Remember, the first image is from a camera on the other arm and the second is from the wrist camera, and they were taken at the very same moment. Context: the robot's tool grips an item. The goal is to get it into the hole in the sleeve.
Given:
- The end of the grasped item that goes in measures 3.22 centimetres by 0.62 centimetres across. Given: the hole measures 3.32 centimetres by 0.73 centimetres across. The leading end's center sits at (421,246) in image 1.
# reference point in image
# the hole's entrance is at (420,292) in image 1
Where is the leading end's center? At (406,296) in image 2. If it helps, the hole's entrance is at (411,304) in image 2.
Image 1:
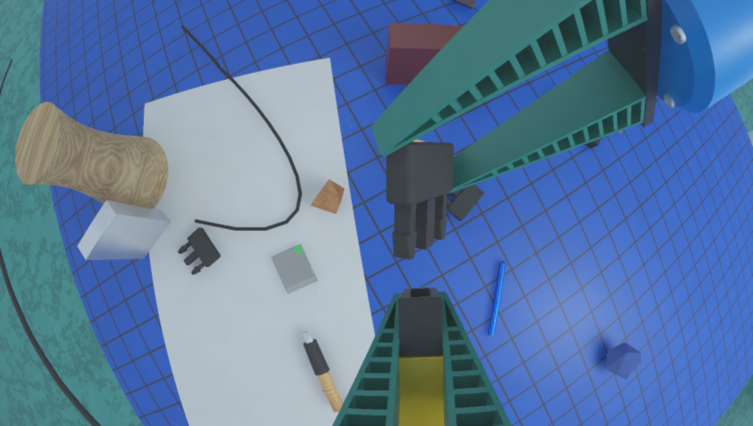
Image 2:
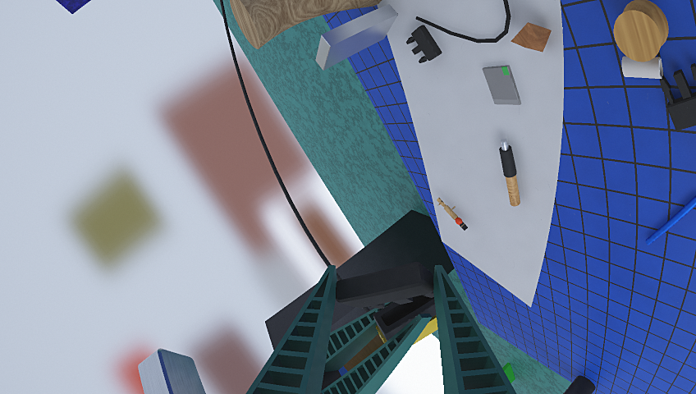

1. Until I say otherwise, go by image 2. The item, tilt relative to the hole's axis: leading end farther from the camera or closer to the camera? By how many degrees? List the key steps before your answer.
Leading end at (406,296)
30 mm back along its center line: (382,285)
If it were straight, that would be at (400,266)
The difference has a component of 13.3 px closer to the camera
At about 2.25 px/mm, that's 13.3 / 2.25 = 5.9 mm
Its back end leans asin(5.9 / 30) = 11° that way, so its leading end points farther from the camera
=> 11 deg farther
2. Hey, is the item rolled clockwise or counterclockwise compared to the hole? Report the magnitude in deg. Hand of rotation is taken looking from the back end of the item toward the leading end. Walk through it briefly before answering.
Across its leading end, its midline runs from (405,290) to (407,303)
Matched to the hole, that would run from (402,291) to (409,302)
So it's rolled about 26° clockwise
=> 26 deg clockwise
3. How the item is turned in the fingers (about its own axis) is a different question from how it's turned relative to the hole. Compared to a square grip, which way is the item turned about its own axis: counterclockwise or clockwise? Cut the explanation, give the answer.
counterclockwise
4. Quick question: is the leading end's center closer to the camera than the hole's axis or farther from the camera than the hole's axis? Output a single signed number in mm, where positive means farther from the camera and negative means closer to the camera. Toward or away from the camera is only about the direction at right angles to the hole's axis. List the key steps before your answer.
Image 2: leading end at (406,296), hole at (411,304)
Image 1: leading end at (421,246), hole at (420,292)
Let g be the gap along the axis, d the offset away from image 2's camera, and s the offset to the right in image 2
s ≈ -1.9 mm
In image 2 it looks 4.1 mm out along the axis: 0.37 g + 0.93 d + 0.01 s = 4.1
In image 1 it looks 15.8 mm out along the axis: 1.0 g + 0.04 d + 0.08 s = 15.8
Solving: g = 16.0 mm, d = -1.9 mm
=> -1.9
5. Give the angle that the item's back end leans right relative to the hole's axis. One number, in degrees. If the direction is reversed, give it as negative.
-16
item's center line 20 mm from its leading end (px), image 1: (423,189)
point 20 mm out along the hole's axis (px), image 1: (418,235)
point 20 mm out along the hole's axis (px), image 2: (408,289)
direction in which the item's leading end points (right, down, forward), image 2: [0.45, 0.44, 0.77]
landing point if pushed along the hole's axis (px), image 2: (408,309)
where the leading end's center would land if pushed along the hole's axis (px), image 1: (423,292)
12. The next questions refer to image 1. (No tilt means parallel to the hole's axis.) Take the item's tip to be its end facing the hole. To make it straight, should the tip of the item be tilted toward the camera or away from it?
The tip should be tilted 20° toward the camera.
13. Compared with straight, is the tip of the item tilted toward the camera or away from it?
The tip is tilted 20° away from the camera.
